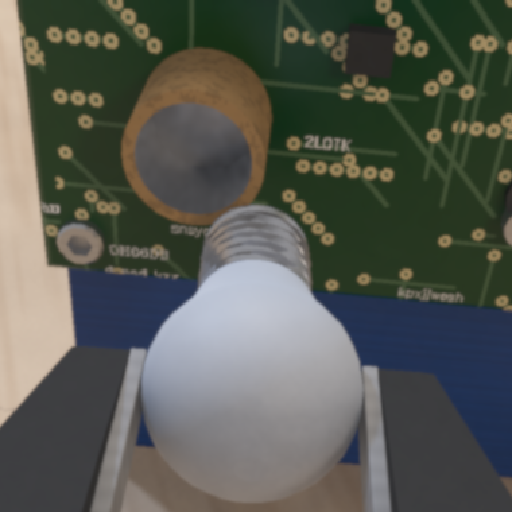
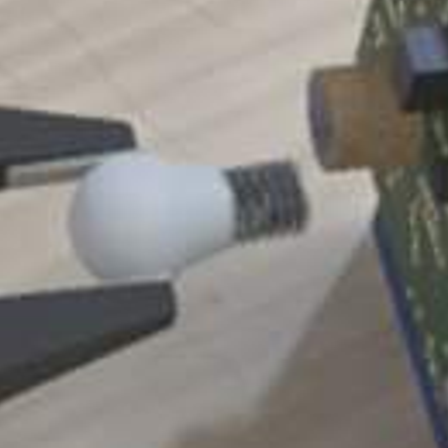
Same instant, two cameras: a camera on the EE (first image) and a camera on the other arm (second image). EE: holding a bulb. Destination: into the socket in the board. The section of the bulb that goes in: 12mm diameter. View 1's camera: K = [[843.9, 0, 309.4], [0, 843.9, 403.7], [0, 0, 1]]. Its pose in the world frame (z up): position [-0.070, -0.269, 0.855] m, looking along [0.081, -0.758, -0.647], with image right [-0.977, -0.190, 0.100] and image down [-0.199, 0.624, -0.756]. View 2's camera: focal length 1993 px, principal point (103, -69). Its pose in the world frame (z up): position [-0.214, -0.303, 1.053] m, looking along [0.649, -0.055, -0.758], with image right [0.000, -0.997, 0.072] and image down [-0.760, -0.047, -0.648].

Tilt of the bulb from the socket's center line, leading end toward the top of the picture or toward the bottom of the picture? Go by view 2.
Up

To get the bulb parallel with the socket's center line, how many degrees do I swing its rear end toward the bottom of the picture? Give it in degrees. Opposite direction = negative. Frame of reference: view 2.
-3

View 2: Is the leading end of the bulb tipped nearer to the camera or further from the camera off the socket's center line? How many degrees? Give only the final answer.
Further, 2°

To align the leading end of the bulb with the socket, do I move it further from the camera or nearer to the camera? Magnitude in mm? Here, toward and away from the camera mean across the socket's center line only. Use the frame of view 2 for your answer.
Nearer, 3 mm

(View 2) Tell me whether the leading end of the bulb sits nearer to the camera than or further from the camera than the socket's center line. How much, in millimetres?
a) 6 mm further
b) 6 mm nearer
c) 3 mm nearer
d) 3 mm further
d

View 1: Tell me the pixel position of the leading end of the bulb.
(256, 250)

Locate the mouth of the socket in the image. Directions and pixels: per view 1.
(193, 161)

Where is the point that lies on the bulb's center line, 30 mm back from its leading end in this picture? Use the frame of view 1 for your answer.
(252, 431)

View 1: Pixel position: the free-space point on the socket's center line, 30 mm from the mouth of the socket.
(148, 318)

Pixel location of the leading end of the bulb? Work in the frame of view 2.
(297, 196)

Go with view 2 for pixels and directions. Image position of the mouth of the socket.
(321, 120)

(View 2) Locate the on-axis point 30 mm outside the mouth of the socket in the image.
(121, 141)

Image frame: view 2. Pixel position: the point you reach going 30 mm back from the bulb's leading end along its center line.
(100, 227)

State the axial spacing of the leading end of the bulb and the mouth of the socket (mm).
4 mm

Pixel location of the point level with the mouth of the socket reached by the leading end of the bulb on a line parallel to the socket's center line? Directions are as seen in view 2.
(325, 192)

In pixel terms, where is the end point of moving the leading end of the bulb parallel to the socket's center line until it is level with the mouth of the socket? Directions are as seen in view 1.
(258, 231)

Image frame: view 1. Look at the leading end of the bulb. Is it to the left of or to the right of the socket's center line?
Right

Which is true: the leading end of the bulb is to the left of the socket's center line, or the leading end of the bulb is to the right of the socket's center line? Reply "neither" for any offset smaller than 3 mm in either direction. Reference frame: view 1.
Right
